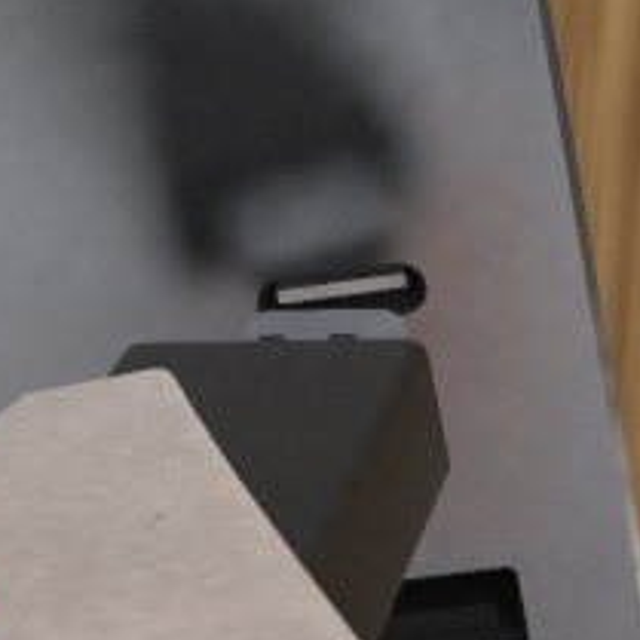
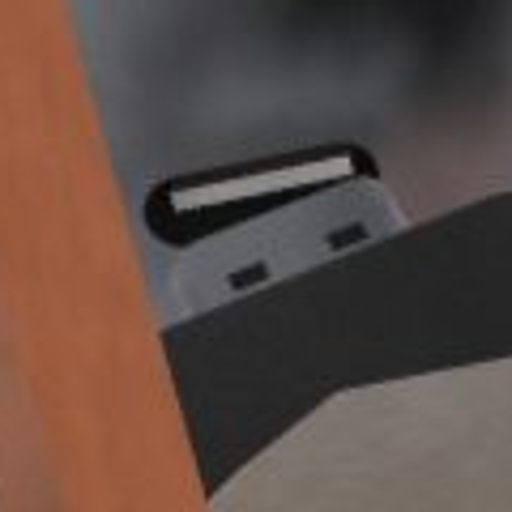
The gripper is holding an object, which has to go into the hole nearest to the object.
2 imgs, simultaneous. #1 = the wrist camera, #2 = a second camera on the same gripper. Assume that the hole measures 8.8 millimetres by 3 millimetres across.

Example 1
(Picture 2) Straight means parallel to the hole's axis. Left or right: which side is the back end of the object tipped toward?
Right
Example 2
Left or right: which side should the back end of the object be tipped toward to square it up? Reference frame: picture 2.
Left
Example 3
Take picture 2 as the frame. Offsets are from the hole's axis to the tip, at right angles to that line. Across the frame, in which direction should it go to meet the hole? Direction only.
left
